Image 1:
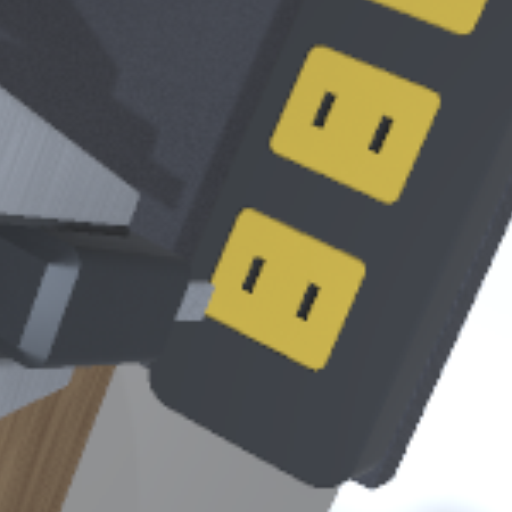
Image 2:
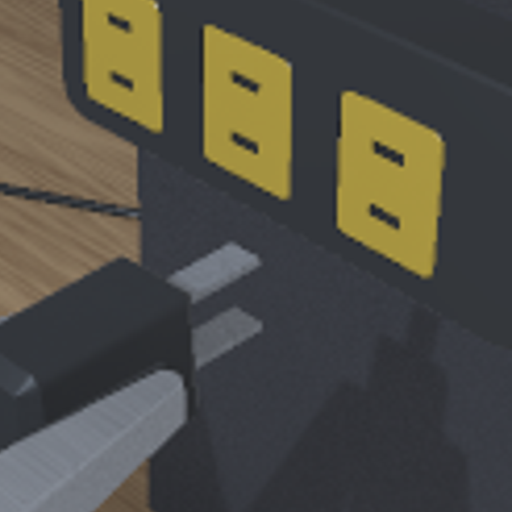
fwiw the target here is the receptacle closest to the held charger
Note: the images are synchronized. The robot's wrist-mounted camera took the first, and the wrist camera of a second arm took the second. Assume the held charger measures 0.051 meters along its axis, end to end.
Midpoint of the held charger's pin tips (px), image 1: (176, 286)
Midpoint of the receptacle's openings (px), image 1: (280, 287)
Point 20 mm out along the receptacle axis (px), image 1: (237, 286)
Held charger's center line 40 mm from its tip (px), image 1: (29, 277)
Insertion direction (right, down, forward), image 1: [0.27, -0.01, 0.96]
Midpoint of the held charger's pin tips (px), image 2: (248, 285)
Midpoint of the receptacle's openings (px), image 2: (386, 185)
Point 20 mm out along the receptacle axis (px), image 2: (304, 226)
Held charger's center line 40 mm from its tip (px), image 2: (55, 398)
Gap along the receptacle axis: 34.7 mm
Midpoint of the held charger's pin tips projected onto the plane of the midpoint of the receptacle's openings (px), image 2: (393, 210)
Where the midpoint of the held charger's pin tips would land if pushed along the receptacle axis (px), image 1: (258, 288)

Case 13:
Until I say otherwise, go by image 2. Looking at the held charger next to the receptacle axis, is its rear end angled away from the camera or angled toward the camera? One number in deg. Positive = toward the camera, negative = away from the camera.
-2

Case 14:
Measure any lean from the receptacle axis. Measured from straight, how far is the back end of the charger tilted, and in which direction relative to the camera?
2°, away from the camera

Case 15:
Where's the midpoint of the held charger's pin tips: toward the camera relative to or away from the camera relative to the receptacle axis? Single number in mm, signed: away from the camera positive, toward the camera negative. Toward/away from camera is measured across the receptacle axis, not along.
+1.4

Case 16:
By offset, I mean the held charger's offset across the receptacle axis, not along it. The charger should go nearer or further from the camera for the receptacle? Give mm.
Nearer, 1.4 mm.
